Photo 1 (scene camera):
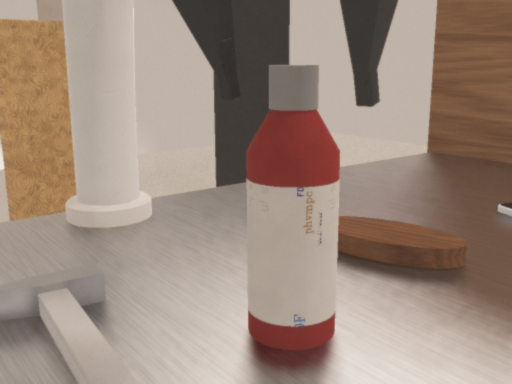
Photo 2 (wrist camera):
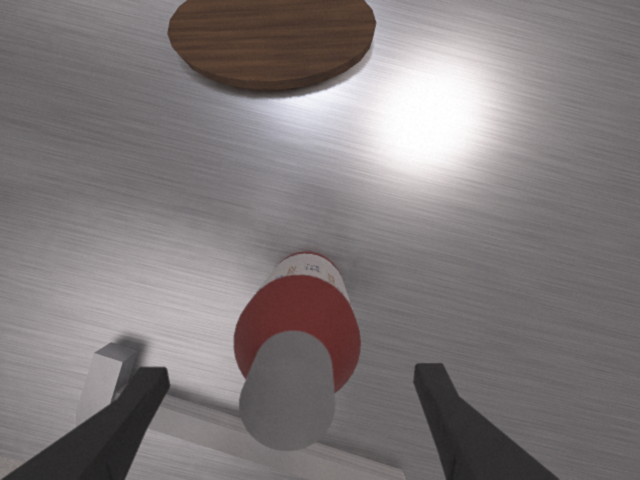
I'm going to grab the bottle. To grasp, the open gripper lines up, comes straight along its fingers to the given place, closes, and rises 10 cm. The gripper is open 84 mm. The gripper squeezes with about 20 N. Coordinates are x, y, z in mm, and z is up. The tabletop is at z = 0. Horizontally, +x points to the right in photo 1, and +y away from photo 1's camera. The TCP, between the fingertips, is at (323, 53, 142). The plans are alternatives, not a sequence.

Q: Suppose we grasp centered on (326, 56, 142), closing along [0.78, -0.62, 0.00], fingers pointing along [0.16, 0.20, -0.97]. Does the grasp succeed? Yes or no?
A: Yes

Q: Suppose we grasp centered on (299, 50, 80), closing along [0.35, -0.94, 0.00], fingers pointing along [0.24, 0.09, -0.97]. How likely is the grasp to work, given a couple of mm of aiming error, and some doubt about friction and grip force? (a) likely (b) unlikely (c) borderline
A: b

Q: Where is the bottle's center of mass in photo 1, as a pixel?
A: (292, 224)

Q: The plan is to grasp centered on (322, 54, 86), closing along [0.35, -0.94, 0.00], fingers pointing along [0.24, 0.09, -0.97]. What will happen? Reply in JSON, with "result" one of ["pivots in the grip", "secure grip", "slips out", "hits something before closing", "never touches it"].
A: {"result": "secure grip"}

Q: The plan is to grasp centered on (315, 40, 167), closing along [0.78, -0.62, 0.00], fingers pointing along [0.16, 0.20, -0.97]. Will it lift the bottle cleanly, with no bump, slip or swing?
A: No

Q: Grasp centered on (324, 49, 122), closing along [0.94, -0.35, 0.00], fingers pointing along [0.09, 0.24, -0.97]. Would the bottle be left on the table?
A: No.

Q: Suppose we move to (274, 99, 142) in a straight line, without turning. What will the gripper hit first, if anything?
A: The bottle

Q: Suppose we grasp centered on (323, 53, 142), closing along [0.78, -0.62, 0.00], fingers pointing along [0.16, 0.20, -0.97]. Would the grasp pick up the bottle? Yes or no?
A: Yes

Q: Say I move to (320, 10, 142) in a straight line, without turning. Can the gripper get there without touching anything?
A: Yes

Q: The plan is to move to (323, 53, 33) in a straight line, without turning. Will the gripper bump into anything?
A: Yes

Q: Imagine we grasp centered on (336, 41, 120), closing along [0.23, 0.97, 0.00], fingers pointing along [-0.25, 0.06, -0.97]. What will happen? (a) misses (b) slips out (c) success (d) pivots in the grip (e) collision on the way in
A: b

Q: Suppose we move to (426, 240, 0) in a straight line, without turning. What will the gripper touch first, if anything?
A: The oval wooden block

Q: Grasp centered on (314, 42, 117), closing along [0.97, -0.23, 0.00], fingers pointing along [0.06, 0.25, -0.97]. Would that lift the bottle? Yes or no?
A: No
